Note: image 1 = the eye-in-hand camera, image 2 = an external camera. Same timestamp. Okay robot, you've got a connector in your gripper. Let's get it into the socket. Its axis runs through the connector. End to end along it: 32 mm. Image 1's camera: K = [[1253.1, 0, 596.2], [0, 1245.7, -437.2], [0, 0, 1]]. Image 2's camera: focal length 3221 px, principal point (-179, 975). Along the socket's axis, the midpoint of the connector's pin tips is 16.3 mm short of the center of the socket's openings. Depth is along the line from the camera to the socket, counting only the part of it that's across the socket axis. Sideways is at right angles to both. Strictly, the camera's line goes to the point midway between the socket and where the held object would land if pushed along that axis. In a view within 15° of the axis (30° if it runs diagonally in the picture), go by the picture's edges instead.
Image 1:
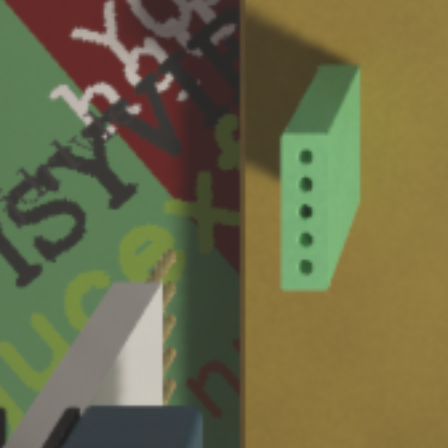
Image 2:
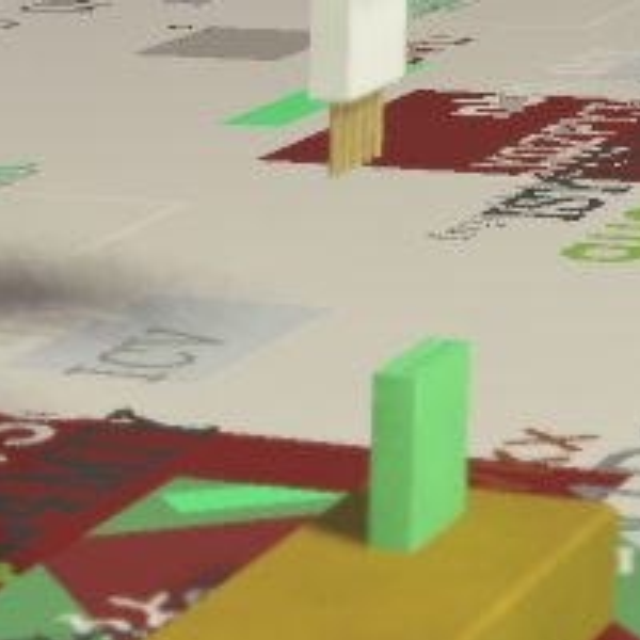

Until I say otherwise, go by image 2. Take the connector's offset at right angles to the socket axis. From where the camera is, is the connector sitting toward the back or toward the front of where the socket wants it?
back

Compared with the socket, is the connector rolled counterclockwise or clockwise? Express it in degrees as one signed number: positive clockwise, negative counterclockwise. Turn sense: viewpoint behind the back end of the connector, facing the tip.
0.0

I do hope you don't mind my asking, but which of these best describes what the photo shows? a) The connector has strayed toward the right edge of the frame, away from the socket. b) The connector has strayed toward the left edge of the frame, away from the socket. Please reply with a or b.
b
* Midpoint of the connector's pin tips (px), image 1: (169, 320)
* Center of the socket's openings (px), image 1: (304, 212)
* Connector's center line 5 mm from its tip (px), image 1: (146, 360)
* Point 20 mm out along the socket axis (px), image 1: (242, 349)
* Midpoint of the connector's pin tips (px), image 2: (355, 166)
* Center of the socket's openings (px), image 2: (422, 356)
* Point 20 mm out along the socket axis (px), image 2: (431, 126)
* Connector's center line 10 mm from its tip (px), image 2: (358, 48)
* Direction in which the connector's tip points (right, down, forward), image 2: [0.04, 0.91, 0.41]
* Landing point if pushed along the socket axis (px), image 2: (350, 350)
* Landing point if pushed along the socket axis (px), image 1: (230, 212)
